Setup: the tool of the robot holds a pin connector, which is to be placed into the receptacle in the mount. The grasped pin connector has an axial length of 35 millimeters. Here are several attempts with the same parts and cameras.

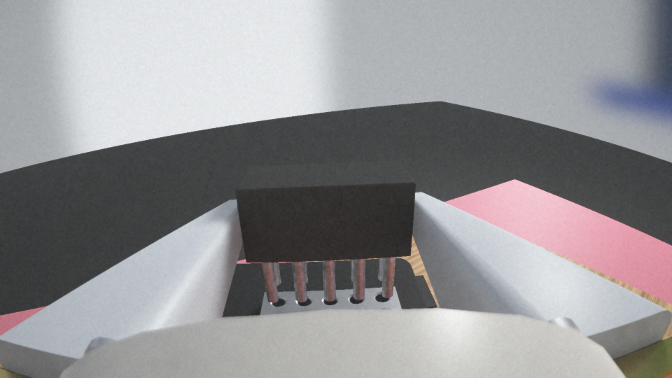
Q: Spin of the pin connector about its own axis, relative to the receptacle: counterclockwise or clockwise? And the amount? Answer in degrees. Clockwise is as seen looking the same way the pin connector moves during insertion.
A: 0°
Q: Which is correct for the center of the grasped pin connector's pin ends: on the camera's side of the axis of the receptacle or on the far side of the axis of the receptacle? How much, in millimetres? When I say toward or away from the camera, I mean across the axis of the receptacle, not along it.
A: 0.0 mm
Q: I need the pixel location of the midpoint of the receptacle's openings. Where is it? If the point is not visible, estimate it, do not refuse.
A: (330, 308)
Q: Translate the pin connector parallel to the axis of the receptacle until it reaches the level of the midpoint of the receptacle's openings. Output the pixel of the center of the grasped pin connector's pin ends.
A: (330, 308)
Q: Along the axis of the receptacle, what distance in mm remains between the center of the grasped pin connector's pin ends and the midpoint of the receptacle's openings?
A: 7.3 mm

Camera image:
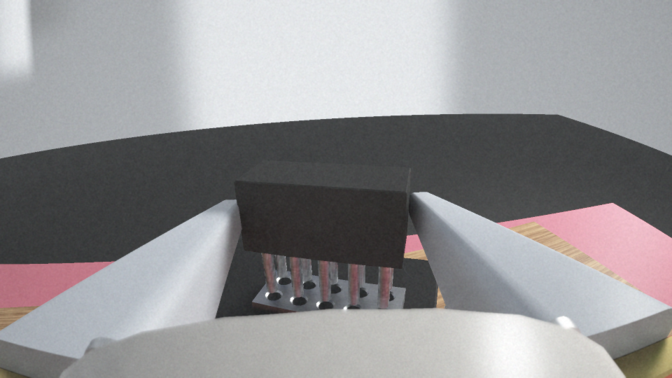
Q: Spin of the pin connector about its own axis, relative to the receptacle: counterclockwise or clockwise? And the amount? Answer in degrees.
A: Counterclockwise, 3°
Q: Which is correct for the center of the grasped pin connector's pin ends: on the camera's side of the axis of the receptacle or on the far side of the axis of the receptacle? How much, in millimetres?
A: Far side, 0.1 mm
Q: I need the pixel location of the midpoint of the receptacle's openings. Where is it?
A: (329, 296)
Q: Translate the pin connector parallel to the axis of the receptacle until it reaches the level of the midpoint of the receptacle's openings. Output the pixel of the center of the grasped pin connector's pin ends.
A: (329, 296)
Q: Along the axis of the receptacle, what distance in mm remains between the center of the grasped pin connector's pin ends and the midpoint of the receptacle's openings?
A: 2.5 mm

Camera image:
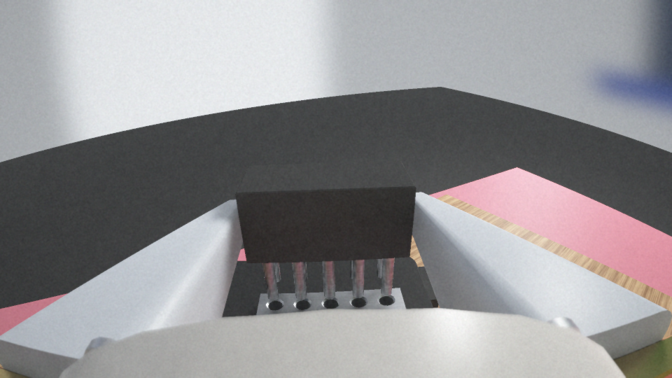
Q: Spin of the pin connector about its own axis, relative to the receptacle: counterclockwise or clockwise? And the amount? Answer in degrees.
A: 0°
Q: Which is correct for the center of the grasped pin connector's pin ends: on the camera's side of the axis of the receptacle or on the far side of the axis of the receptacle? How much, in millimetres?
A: Far side, 8.0 mm
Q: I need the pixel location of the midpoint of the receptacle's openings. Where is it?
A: (331, 312)
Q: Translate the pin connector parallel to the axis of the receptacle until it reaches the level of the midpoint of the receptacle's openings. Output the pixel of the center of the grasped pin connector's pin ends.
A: (329, 293)
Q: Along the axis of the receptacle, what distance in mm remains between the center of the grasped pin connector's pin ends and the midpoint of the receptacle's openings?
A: 2.9 mm

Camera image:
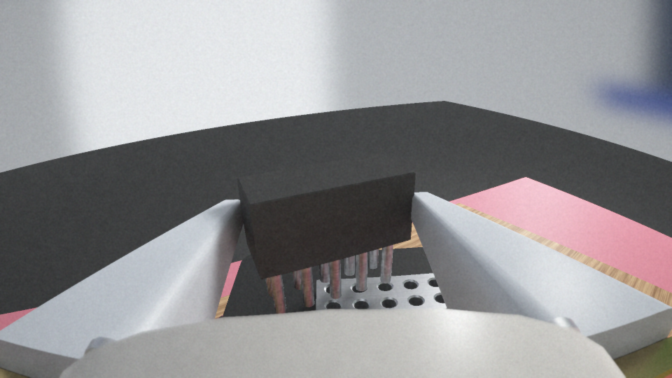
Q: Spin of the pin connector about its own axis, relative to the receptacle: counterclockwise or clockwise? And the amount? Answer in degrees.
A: Counterclockwise, 21°
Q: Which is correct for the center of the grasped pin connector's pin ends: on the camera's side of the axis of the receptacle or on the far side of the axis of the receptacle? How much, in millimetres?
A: Camera's side, 1.5 mm
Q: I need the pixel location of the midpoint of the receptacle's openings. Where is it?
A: (386, 294)
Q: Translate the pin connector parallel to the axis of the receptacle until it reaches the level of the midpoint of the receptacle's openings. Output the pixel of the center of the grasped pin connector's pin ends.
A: (330, 296)
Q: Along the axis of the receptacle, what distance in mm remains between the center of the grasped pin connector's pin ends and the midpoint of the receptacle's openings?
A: 3.6 mm

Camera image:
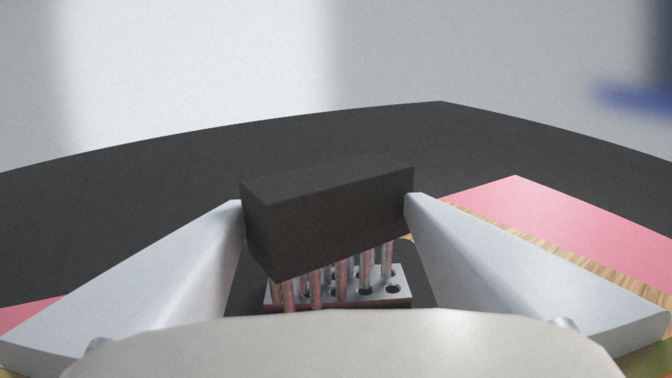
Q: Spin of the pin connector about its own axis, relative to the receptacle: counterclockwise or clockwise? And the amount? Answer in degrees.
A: Counterclockwise, 31°
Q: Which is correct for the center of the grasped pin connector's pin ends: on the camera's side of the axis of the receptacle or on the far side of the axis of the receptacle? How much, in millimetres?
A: Camera's side, 4.0 mm
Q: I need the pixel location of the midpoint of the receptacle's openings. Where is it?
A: (336, 283)
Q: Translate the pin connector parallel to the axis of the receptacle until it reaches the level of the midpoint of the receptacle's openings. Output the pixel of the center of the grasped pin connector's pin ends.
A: (333, 291)
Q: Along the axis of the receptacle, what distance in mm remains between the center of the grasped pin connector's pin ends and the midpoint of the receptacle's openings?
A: 0.9 mm
